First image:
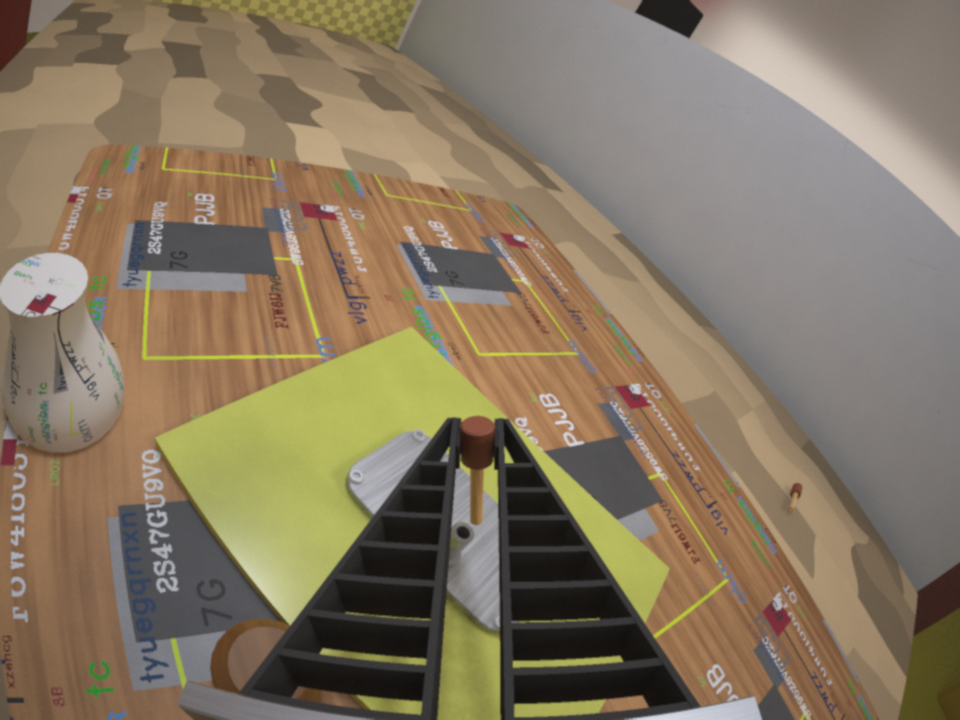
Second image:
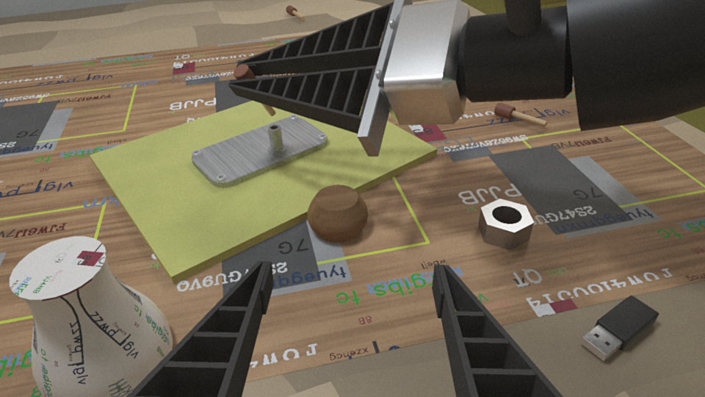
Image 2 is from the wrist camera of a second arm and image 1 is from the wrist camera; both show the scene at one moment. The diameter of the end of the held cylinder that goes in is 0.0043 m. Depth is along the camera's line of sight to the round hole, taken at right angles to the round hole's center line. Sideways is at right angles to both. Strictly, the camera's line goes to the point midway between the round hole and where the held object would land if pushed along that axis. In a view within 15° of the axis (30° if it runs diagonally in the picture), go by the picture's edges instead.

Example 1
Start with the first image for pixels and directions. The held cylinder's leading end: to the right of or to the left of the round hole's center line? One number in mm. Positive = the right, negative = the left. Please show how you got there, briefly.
Tip at [476, 521], round hole at [463, 532]
Gap along the axis ≈ 10.0 mm
Pushed straight in, it lands at [464, 533]
Its miss has a component of 1.6 px to the right
Scale that way ≈ 2.78 px/mm
Offset = 1.6 / 2.78 = 0.6 mm
Answer: 0.6

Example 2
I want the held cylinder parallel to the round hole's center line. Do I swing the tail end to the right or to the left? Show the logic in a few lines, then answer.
Tip at [476, 521]
30 mm back along its center line: [477, 453]
If it were straight, that would be at [519, 475]
The difference has a component of 45.8 px to the left
At about 3.29 px/mm, that's 45.8 / 3.29 = 13.9 mm
Its tail end leans asin(13.9 / 30) = 28° that way, so its tip points to the right
Answer: Right

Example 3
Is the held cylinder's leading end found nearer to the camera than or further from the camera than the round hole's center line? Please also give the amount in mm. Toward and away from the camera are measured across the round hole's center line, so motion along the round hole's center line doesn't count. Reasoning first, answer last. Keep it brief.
The first image: tip at [476, 521], round hole at [463, 532]
The second image: tip at [273, 113], round hole at [274, 127]
Let g be the gap along the axis, d the offset away from the first image's camera, and s the offset to the right in the first image
s ≈ 0.6 mm
In the first image it looks 5.9 mm out along the axis: 0.6 g + 0.8 d = 5.9
In the second image it looks 8.9 mm out along the axis: 0.88 g + 0.42 d + 0.23 s = 8.9
Solving: g = 10.0 mm, d = -0.1 mm
Answer: 0.1 mm nearer
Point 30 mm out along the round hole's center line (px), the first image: [502, 490]
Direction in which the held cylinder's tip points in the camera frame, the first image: [-0.01, 0.88, 0.47]
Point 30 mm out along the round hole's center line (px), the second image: [268, 85]
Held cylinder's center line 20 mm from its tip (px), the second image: [258, 93]
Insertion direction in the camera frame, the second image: [0.03, 0.79, 0.61]
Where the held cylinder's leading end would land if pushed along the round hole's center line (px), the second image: [275, 127]

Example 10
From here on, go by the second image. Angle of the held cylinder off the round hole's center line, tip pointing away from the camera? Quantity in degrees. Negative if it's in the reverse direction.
17

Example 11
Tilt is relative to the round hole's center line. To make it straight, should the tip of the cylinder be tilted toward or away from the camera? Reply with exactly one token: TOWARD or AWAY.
TOWARD

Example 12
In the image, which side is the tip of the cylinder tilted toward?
Right
